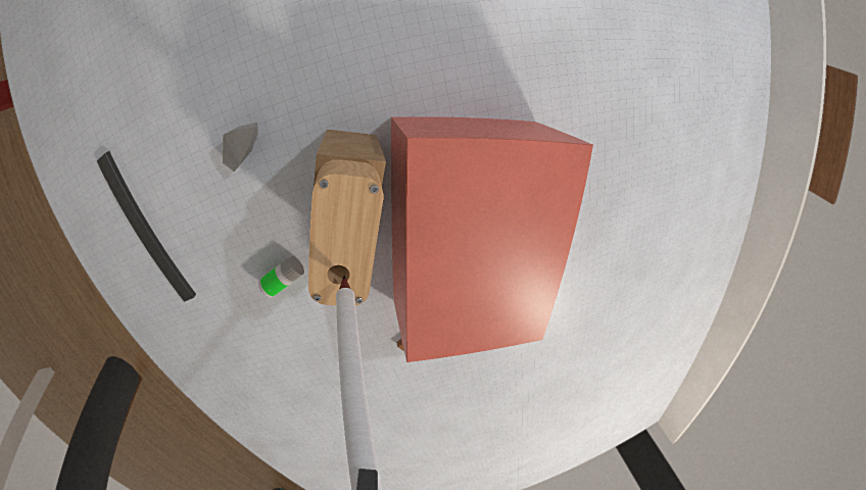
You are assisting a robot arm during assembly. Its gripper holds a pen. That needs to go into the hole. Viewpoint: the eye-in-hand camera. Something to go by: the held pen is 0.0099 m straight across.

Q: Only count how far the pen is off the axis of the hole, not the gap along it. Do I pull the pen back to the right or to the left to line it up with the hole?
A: left
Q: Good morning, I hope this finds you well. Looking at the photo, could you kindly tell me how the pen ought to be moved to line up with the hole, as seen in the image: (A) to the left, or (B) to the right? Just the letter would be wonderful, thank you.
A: A
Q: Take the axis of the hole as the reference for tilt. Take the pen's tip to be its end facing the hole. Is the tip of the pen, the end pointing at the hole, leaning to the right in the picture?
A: No
